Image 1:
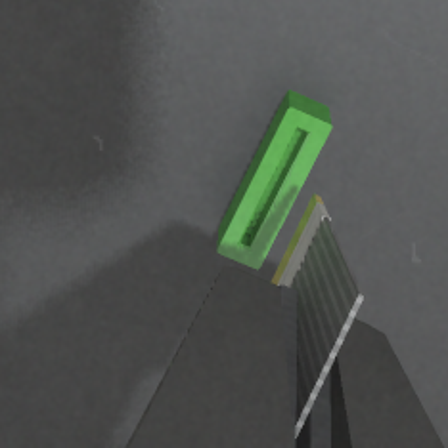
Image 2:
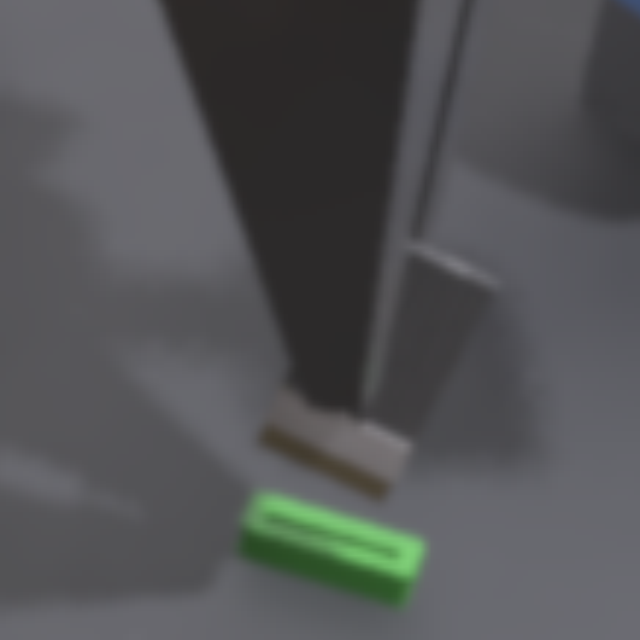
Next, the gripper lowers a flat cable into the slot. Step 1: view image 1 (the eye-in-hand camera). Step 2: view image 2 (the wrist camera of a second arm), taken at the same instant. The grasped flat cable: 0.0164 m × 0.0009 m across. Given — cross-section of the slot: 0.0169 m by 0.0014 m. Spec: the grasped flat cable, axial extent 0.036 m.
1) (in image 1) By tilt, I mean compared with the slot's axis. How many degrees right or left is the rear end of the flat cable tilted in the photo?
4° right.

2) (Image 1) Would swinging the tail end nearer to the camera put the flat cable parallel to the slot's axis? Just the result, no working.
no

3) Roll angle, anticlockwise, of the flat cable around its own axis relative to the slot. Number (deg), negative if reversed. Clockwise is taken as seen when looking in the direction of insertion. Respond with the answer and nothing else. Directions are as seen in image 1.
-1

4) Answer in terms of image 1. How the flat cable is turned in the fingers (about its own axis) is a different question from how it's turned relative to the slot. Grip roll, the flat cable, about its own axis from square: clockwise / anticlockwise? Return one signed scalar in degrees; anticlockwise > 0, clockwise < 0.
0

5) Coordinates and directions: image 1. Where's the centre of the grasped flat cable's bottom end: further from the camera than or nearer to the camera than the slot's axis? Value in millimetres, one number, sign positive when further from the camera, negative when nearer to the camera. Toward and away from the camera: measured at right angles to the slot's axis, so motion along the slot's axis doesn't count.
3.0

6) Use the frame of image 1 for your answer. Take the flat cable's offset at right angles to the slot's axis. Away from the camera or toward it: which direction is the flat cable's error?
Away from the camera.

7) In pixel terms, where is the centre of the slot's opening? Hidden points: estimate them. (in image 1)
[273, 189]

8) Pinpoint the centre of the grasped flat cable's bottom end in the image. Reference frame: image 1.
[285, 259]

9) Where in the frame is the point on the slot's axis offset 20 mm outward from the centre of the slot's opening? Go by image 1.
[275, 268]

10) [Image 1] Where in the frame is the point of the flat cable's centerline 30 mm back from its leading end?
[313, 356]

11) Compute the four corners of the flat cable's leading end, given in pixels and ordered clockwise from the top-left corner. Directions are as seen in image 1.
[313, 193], [320, 196], [258, 325], [251, 322]

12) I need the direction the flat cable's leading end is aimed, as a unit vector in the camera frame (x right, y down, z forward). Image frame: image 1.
[-0.08, -0.03, 1.00]

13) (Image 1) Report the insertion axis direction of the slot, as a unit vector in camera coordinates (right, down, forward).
[-0.02, -0.22, 0.97]

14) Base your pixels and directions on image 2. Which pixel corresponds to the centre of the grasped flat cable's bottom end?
[319, 471]

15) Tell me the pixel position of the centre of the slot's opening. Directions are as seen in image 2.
[332, 533]

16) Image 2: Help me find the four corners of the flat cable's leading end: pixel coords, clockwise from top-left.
[257, 439], [384, 500], [382, 504], [255, 443]

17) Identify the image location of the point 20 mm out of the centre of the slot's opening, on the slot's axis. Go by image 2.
[352, 416]

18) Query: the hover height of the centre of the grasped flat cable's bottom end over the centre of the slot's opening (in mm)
12.3 mm

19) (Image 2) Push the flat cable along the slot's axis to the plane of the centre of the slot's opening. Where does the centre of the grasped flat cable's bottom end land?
[308, 542]

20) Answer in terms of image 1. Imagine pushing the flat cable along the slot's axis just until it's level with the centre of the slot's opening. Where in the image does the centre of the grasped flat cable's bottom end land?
[284, 212]
